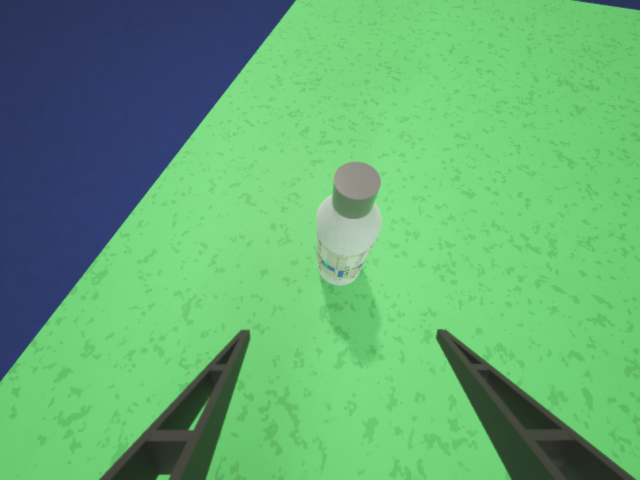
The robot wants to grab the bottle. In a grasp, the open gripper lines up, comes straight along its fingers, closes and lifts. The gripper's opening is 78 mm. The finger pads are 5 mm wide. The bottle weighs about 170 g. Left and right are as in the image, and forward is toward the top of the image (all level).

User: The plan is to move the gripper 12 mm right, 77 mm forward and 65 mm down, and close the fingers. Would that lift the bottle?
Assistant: Yes
